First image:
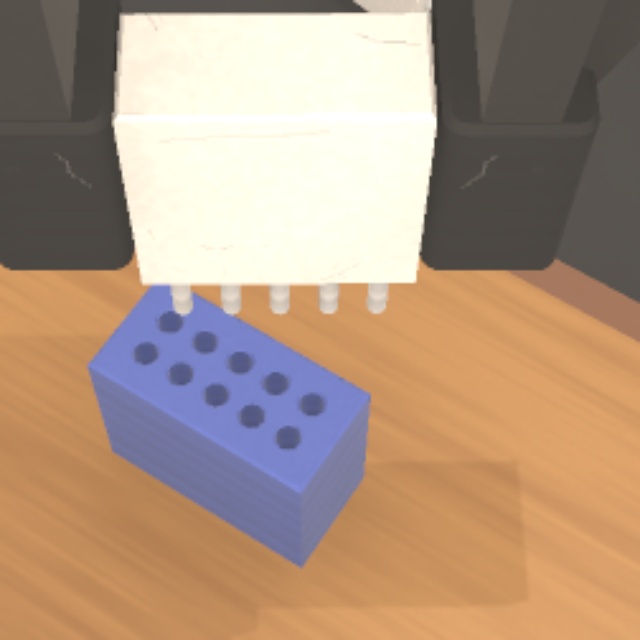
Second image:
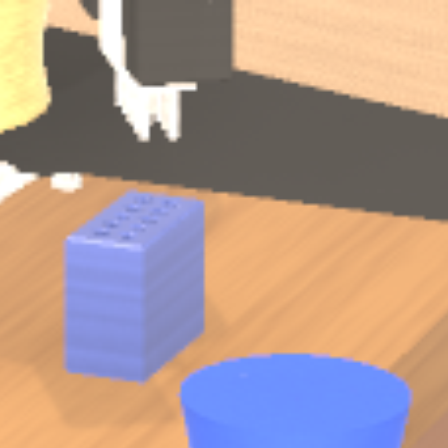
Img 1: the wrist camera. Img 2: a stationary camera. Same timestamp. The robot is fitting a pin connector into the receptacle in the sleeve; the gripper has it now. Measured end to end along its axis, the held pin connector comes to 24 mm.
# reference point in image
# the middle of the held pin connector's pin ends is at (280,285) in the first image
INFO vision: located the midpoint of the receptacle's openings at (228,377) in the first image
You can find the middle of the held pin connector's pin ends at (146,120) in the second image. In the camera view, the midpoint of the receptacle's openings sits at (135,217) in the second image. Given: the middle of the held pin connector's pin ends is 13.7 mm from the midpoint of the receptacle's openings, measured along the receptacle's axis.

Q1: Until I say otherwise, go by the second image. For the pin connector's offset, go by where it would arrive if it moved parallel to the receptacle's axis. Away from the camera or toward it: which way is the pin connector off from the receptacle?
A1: toward
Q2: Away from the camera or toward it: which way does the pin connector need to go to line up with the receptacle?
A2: away
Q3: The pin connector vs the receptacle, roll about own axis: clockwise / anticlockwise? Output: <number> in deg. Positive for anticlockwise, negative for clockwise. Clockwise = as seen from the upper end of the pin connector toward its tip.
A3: 34
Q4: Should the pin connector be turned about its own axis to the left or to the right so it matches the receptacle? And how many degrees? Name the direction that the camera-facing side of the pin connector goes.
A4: 34° left
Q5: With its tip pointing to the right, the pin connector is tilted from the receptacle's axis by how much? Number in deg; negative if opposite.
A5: -1
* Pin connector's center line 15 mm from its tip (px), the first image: (277,159)
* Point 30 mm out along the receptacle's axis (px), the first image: (204,156)
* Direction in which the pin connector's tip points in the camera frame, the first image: [0.00, 0.45, 0.89]
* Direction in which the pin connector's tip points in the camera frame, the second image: [-0.05, 0.89, 0.45]
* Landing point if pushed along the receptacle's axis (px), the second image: (146,228)
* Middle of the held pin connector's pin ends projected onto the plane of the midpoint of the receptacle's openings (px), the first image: (282,372)
